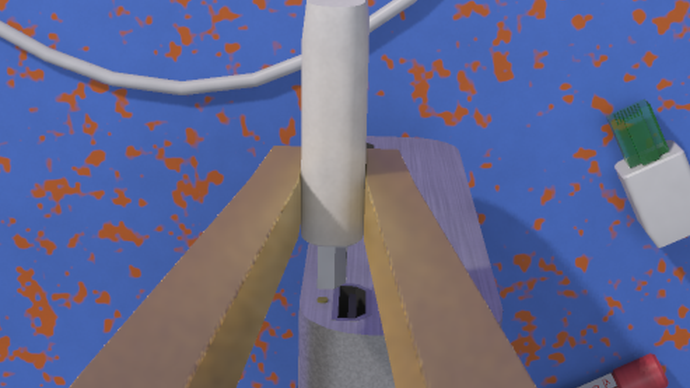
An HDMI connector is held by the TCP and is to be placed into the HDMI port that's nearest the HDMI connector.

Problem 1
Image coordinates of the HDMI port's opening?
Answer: (352, 301)
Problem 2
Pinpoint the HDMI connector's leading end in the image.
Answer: (332, 269)
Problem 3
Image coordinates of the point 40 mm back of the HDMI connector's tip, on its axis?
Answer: (336, 33)
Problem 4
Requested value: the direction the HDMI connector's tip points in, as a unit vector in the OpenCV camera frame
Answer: [-0.02, 0.91, 0.41]
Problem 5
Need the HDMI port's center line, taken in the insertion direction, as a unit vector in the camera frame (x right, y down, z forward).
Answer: [-0.03, 0.95, 0.30]
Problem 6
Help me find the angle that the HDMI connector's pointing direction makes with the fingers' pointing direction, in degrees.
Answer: 83 degrees
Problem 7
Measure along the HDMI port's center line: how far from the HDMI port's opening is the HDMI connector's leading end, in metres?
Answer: 0.0097 m
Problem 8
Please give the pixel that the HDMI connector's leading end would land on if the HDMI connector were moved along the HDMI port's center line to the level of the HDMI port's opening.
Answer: (331, 323)
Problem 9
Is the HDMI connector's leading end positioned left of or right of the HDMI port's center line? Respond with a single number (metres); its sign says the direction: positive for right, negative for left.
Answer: -0.0034
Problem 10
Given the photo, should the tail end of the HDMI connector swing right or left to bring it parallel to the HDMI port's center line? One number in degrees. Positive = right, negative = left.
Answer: 0
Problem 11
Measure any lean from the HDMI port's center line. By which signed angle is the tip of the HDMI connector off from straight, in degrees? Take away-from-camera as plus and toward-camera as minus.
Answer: +7°
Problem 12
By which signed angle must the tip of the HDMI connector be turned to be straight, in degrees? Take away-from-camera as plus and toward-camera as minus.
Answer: -7°
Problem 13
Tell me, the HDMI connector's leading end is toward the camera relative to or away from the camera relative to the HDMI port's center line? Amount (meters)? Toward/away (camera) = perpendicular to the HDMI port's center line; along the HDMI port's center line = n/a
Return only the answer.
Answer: toward, 0.0093 m
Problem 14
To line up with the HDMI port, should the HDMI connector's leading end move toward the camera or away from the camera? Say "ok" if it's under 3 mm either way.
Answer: away
